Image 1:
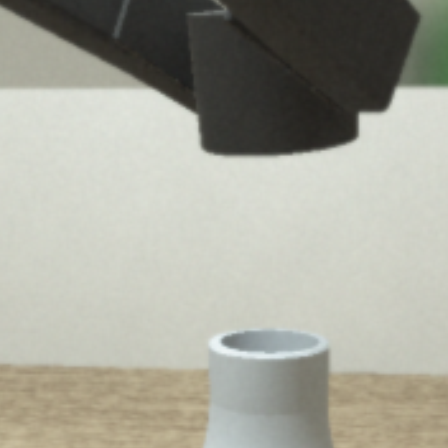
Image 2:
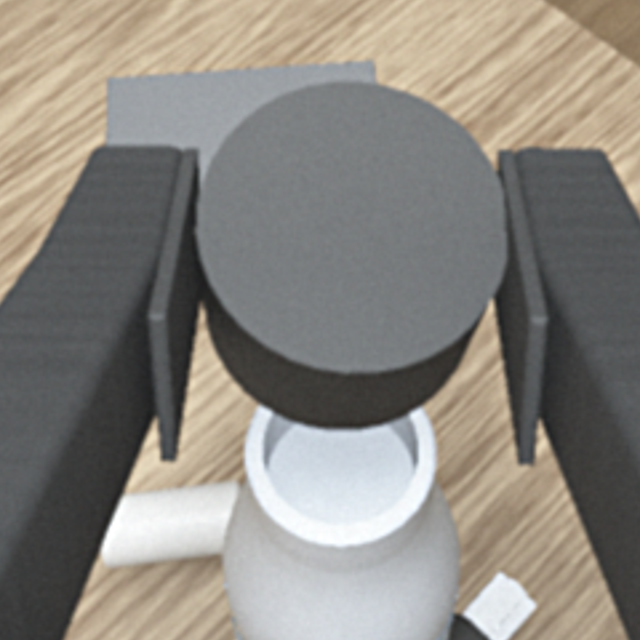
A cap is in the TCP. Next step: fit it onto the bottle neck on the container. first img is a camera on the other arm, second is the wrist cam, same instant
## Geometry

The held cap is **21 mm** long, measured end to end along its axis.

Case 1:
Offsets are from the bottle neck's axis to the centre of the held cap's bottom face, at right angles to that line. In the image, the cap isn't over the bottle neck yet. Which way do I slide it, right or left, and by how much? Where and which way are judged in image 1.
Left, 1.6 mm
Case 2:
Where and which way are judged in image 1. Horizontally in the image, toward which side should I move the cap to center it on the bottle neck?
The left.
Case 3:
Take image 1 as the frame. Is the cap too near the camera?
No
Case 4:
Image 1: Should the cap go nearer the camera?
Yes
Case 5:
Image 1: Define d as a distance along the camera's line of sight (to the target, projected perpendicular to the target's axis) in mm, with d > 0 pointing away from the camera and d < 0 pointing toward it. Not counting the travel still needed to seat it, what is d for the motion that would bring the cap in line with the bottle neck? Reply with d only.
-1.4
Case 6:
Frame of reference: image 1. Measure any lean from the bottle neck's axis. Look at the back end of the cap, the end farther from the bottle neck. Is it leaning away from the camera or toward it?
Toward it
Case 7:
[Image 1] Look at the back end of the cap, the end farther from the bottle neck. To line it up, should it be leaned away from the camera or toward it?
Away
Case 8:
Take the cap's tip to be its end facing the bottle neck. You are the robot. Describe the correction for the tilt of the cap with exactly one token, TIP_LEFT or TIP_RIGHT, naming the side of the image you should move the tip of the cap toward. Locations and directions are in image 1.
TIP_LEFT
